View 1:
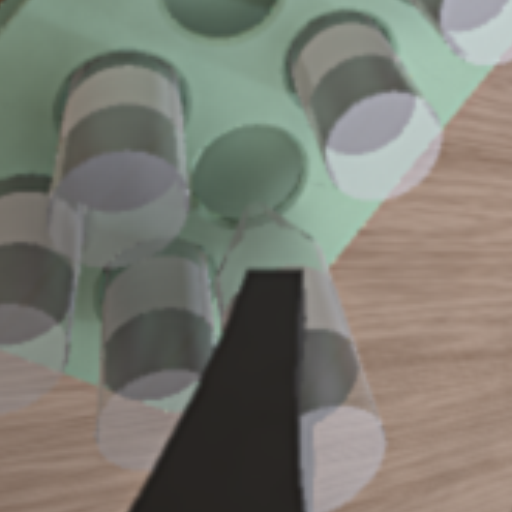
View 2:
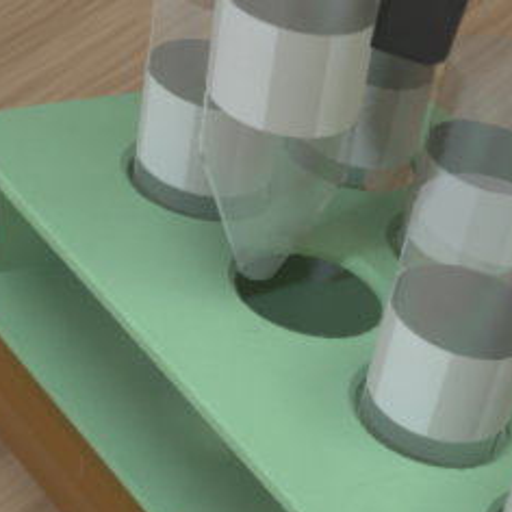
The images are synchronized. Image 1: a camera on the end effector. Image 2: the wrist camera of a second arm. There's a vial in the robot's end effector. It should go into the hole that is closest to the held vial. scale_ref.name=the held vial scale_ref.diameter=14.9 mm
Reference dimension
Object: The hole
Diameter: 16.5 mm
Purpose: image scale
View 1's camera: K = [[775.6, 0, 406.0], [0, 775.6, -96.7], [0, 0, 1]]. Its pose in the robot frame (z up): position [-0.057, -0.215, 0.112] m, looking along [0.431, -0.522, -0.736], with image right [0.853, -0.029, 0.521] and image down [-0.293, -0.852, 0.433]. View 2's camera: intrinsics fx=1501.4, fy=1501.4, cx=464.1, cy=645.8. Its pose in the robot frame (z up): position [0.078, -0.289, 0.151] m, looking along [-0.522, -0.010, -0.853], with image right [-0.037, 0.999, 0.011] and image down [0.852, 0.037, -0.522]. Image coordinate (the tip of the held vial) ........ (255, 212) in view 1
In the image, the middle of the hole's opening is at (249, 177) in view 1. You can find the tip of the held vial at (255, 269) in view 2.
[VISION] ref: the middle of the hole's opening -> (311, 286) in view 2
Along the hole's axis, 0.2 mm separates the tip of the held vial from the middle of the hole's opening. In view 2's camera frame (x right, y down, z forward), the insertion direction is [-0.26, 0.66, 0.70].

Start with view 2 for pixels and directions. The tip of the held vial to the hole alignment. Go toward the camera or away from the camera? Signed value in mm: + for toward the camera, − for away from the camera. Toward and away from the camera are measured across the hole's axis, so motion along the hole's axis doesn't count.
0.2
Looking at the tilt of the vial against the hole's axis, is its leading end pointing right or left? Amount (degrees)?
right, 2°
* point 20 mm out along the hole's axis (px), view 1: (269, 270)
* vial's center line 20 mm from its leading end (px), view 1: (280, 312)
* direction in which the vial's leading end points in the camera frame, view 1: [-0.33, -0.29, 0.90]
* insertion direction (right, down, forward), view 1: [-0.31, -0.26, 0.91]
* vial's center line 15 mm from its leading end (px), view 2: (275, 144)
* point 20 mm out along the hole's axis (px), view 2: (350, 117)
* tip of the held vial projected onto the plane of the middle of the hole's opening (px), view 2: (255, 271)
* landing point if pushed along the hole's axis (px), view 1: (255, 211)
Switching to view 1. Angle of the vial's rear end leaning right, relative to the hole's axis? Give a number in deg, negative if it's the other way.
1
